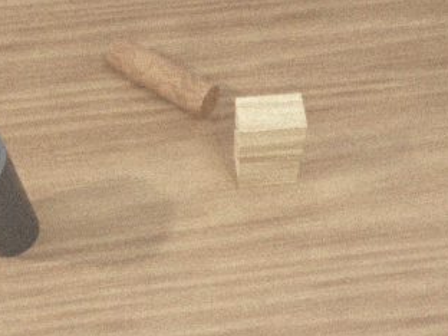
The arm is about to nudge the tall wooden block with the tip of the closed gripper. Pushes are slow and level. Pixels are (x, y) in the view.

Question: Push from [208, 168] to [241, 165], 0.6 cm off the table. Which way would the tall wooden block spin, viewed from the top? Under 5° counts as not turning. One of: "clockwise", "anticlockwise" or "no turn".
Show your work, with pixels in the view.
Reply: In the view, it goes mostly right.
The center of mass is at [267, 142]. Projected to the push's height, it's at [265, 164].
The push's line passes through the center of mass.
Pushing right, through the center of mass, slides it with almost no turn.
Answer: no turn
